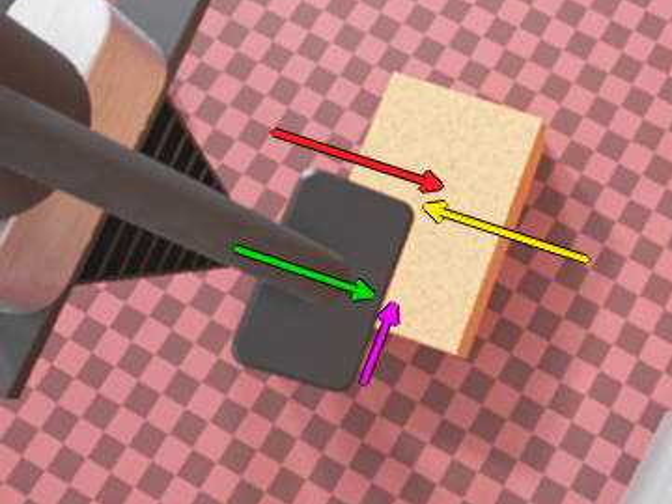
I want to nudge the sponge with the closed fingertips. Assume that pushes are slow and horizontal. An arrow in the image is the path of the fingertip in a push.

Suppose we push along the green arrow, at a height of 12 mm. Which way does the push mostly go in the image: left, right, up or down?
right

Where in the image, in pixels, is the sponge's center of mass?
(430, 215)

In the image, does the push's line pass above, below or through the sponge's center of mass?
Below it

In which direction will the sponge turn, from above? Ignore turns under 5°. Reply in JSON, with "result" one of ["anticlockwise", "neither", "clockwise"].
{"result": "anticlockwise"}
